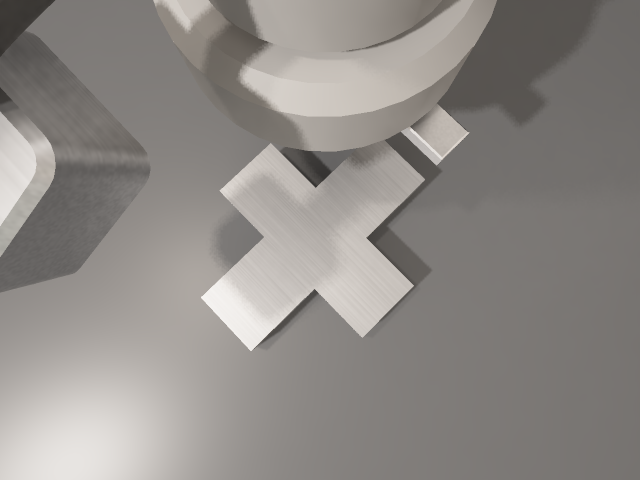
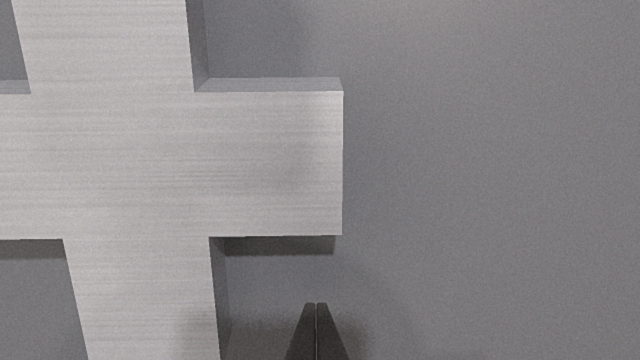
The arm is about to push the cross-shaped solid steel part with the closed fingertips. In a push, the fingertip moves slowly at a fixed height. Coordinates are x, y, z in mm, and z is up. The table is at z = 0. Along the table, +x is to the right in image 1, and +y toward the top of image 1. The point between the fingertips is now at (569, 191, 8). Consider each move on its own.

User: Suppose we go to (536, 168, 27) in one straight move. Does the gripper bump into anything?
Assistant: No.

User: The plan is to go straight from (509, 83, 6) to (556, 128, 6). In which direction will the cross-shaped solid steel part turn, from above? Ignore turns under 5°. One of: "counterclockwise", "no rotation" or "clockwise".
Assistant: no rotation

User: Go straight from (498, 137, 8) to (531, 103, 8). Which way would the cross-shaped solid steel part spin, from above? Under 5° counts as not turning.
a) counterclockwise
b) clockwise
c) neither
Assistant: a

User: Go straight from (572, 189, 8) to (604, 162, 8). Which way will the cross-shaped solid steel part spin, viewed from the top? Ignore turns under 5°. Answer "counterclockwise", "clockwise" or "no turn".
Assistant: clockwise

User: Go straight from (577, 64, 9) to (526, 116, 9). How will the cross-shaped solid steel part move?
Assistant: It slides, and turns clockwise by about 25° (seen from above).

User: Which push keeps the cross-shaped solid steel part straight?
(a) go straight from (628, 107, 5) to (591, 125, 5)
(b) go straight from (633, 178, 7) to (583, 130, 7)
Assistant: (a)

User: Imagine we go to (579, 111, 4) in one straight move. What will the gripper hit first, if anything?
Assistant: The cross-shaped solid steel part

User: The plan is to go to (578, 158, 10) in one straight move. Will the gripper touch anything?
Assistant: Yes

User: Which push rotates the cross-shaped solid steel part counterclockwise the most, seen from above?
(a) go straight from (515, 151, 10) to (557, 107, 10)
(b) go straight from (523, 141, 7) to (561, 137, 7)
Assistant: (a)

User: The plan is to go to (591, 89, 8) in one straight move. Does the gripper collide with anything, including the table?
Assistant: Yes
